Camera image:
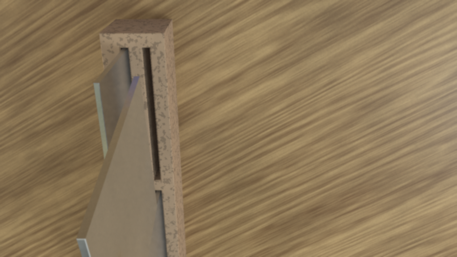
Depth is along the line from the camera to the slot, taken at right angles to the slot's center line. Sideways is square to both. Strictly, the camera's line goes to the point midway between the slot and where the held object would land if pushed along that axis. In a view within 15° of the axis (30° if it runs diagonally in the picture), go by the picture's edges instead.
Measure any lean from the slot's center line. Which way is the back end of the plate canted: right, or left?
It's canted right.
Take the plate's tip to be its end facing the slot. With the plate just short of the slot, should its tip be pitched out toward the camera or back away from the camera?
Back away from the camera
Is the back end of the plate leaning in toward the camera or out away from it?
away
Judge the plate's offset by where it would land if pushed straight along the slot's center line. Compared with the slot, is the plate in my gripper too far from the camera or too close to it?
It's too close to the camera.
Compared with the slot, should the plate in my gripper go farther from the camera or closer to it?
It should go farther from the camera.
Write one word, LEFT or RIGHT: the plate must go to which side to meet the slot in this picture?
LEFT
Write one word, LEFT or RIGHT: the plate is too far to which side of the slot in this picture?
RIGHT
